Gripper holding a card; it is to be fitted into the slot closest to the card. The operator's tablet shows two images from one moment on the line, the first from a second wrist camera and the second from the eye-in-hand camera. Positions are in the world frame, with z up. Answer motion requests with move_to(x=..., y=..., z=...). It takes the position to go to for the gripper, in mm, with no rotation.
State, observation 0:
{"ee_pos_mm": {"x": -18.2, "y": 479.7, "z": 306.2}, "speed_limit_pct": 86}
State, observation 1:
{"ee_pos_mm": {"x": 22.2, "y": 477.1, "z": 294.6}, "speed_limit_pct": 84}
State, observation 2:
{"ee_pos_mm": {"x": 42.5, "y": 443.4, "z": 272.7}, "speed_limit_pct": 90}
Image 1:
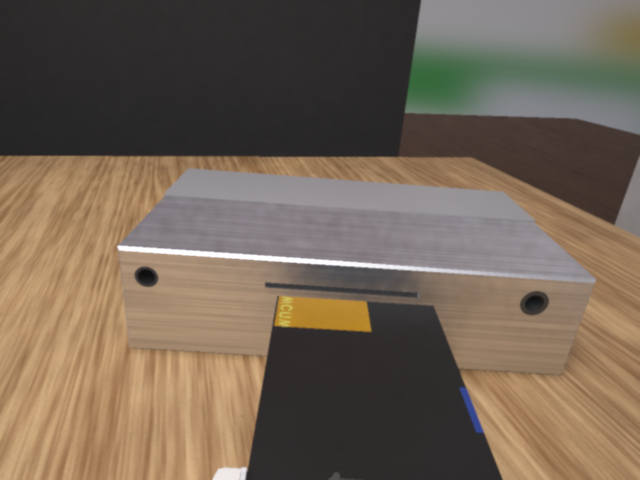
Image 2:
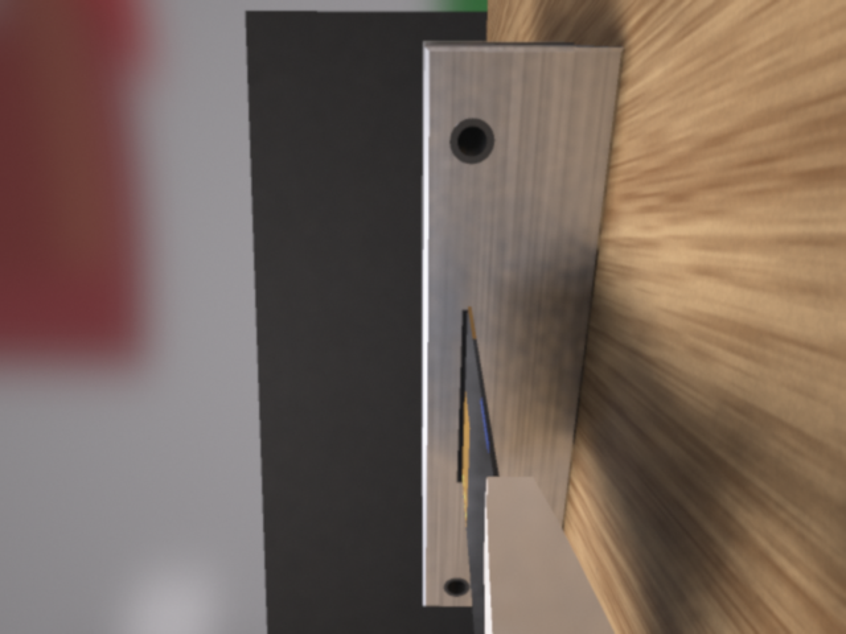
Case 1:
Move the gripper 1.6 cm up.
move_to(x=42.5, y=443.4, z=288.7)

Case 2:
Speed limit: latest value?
90%

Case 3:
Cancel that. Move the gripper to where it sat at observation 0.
move_to(x=-18.2, y=479.7, z=306.2)
